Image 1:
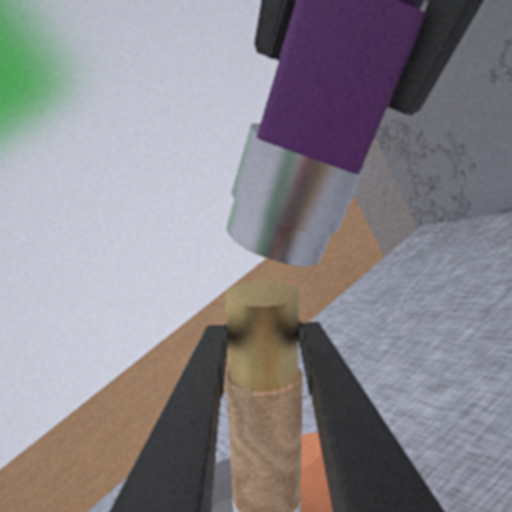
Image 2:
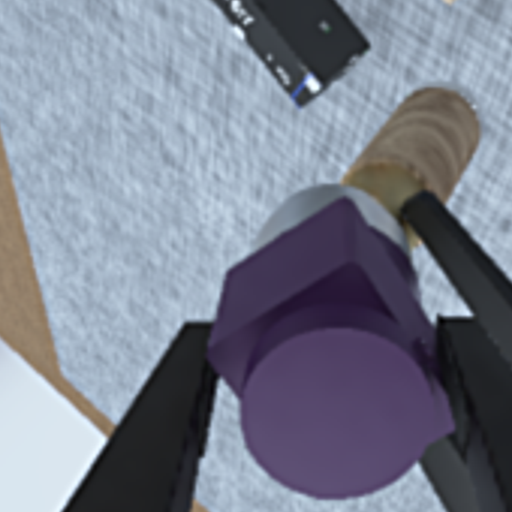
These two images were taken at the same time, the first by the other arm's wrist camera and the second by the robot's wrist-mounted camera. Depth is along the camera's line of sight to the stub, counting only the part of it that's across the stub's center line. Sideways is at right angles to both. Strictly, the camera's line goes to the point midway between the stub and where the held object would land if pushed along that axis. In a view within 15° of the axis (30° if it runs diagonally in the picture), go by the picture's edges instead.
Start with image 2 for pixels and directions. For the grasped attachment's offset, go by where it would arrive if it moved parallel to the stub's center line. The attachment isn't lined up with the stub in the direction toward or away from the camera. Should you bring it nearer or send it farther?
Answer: Farther

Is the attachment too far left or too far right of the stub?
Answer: left

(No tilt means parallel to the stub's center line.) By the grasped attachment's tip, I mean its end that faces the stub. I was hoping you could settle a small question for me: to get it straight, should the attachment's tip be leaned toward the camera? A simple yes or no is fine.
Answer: Yes

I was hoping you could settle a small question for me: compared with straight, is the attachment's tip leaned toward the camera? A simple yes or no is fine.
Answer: No

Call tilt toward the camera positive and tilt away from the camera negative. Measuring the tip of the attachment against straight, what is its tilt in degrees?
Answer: -16.7°

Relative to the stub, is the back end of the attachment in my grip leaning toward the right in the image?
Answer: Yes
